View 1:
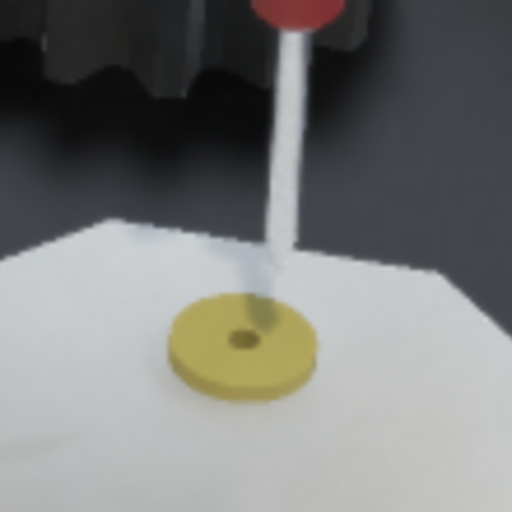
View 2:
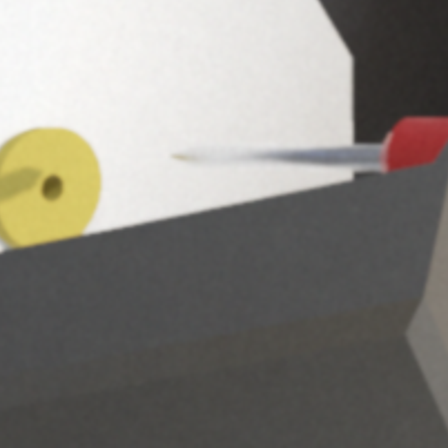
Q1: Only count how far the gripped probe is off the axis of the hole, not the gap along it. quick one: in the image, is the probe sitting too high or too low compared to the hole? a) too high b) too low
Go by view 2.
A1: a
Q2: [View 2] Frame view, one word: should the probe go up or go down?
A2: down
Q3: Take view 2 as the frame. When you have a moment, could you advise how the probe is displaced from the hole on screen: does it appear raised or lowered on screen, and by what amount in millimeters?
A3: Raised, 3.5 mm
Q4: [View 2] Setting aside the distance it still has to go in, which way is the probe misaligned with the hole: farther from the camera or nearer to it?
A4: Farther
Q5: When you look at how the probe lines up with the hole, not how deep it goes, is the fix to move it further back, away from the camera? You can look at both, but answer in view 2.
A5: No
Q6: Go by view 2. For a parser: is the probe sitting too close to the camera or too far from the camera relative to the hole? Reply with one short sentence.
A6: It is too far from the camera.
